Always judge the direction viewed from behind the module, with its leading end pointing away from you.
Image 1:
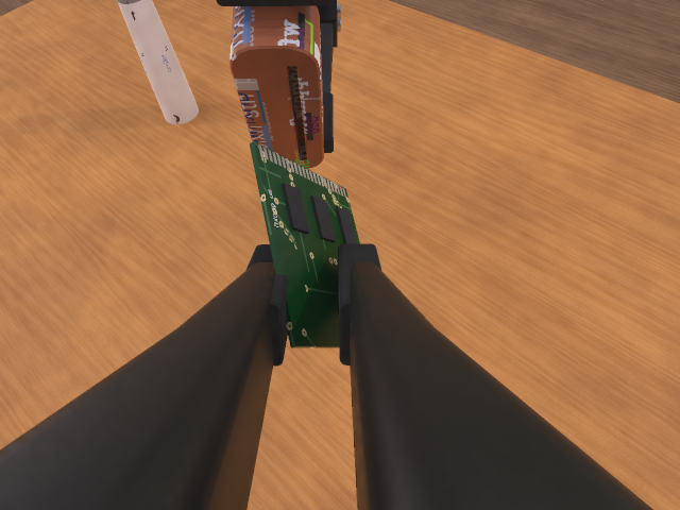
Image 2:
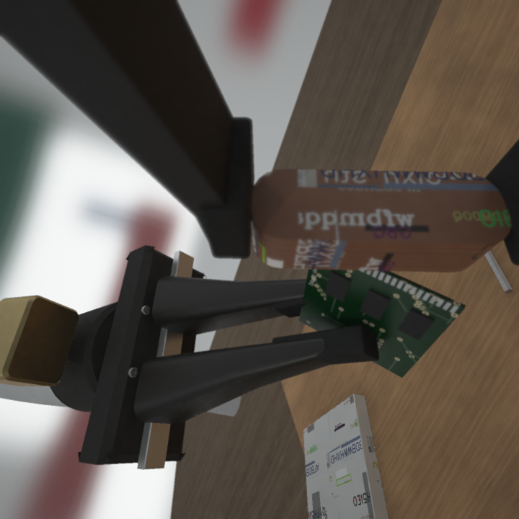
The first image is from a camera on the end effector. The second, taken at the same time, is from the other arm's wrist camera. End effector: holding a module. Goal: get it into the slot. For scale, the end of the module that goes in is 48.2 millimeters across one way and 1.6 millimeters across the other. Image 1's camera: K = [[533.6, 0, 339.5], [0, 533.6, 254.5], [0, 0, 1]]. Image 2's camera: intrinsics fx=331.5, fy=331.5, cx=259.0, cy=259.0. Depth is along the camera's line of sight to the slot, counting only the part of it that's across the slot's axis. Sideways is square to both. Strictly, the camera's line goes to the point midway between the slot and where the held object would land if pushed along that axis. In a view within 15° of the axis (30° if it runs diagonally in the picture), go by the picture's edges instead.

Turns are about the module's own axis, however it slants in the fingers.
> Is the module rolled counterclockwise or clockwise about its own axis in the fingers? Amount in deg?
31° counterclockwise
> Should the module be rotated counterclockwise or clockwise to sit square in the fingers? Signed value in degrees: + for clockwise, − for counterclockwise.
31
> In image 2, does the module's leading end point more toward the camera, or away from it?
toward
